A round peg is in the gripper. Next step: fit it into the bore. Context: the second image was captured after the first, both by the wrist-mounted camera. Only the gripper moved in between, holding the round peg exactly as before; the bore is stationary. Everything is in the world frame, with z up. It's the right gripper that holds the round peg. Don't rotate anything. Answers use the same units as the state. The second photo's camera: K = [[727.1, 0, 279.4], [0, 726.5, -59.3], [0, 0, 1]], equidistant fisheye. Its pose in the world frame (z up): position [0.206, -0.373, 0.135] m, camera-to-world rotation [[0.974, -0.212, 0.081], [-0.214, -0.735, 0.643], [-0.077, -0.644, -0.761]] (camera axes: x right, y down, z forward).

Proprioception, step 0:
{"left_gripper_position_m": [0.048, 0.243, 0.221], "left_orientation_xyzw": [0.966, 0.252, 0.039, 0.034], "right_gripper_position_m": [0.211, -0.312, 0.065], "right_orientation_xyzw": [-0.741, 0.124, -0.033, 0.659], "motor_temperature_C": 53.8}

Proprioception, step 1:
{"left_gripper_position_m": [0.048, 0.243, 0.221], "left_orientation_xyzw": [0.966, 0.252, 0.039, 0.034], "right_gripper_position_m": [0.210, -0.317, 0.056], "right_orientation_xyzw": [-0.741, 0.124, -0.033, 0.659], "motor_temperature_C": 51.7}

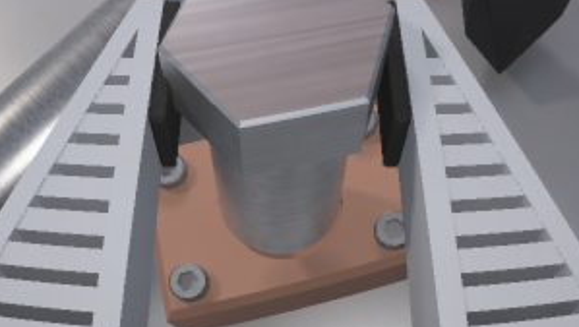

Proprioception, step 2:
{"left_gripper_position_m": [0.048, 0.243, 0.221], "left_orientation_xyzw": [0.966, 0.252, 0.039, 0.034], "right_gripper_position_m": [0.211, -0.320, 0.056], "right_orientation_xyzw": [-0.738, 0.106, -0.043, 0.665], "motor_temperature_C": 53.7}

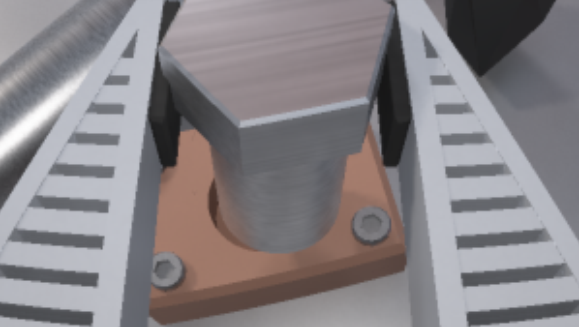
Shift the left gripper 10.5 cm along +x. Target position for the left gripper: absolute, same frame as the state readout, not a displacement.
[0.153, 0.243, 0.221]
